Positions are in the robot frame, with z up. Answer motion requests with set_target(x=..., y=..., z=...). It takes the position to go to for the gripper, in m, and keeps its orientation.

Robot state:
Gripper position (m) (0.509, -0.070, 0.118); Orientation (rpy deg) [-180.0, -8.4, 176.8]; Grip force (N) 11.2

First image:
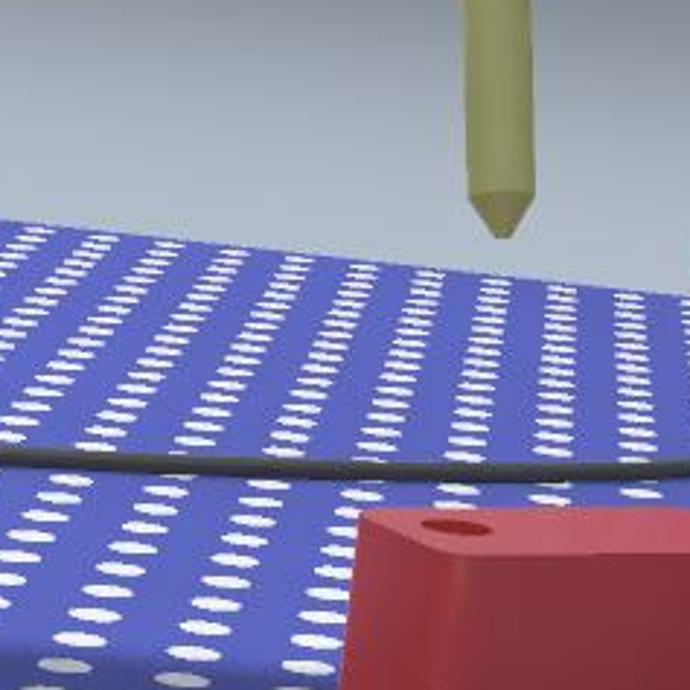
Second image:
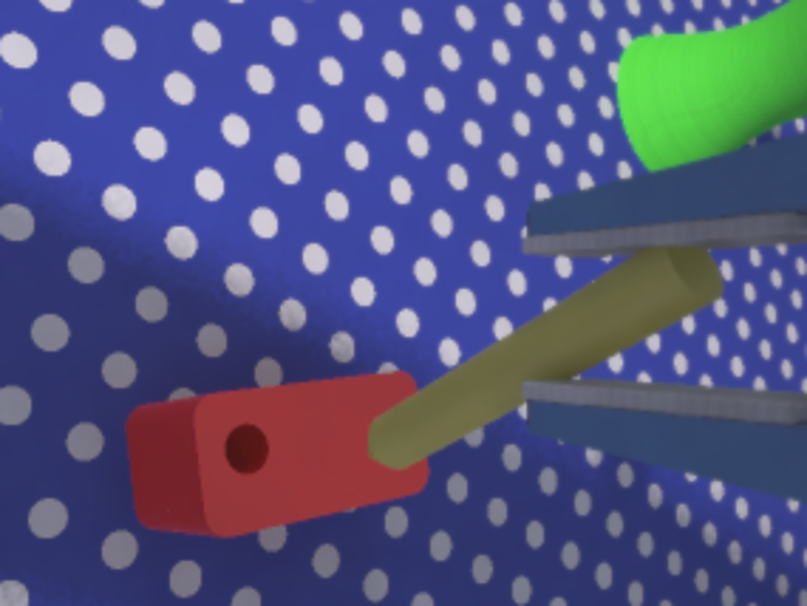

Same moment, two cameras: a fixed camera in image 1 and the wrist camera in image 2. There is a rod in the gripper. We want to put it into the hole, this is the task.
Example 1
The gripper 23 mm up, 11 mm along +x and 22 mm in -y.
set_target(x=0.520, y=-0.092, z=0.141)
